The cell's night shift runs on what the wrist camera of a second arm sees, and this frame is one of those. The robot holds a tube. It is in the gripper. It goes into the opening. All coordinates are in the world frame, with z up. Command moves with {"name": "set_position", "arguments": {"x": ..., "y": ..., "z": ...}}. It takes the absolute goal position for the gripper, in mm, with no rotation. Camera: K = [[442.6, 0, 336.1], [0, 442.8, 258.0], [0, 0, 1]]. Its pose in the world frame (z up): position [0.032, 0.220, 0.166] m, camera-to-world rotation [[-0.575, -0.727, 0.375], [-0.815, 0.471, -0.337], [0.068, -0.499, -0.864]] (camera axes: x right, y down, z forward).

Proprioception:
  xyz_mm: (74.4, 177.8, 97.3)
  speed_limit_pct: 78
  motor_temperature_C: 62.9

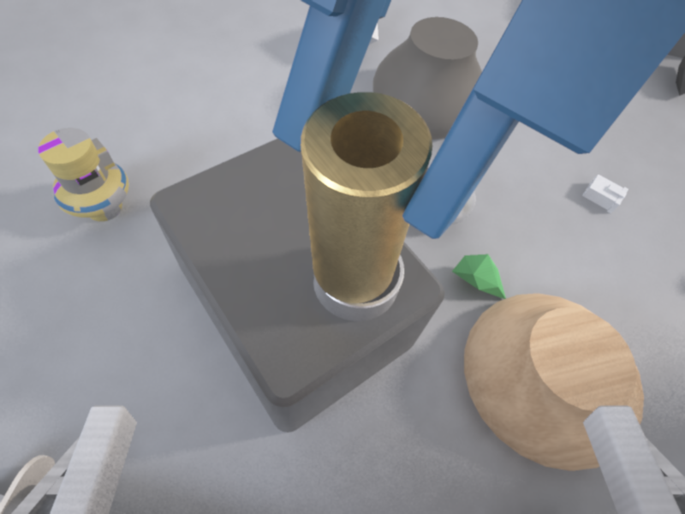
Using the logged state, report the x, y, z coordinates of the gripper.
(74.4, 177.8, 97.3)
